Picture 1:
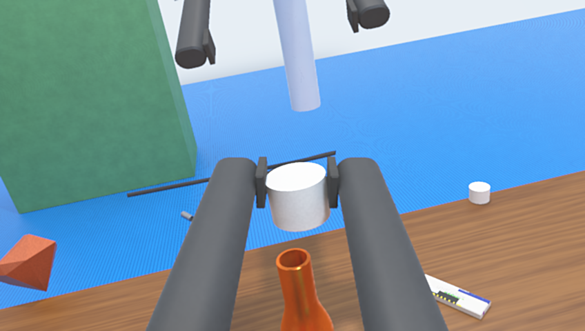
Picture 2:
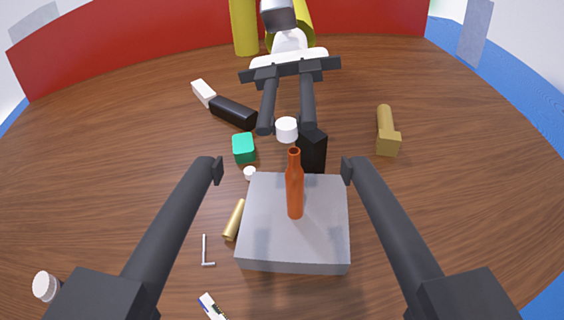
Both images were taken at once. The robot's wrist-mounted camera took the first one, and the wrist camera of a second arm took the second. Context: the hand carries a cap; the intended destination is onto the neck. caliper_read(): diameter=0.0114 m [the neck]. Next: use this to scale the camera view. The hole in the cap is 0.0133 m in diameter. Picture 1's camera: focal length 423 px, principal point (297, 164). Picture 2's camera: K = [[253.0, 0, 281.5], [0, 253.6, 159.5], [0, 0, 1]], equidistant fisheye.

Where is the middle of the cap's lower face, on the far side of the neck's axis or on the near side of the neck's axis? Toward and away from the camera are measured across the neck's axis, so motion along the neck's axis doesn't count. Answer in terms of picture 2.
Far side

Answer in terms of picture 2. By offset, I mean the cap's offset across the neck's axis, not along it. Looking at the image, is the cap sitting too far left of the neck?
Yes

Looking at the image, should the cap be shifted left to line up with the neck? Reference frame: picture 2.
No
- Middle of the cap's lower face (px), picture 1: (301, 215)
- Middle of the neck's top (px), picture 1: (292, 258)
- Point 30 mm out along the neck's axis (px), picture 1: (277, 177)
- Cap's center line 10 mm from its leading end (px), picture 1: (296, 187)
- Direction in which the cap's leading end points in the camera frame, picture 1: [0.15, 0.90, 0.41]
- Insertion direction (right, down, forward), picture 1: [0.15, 0.90, 0.41]
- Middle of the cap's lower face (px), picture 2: (287, 136)
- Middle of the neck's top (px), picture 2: (293, 150)
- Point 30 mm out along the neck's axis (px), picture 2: (292, 123)
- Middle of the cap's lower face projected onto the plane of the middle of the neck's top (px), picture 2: (287, 150)
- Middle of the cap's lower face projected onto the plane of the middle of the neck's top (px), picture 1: (308, 257)

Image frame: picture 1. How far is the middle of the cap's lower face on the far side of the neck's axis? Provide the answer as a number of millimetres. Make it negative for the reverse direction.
-1.2

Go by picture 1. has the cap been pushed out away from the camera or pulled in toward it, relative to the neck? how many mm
pulled in toward the camera, 1.2 mm

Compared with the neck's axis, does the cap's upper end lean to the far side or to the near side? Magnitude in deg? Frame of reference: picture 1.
0°
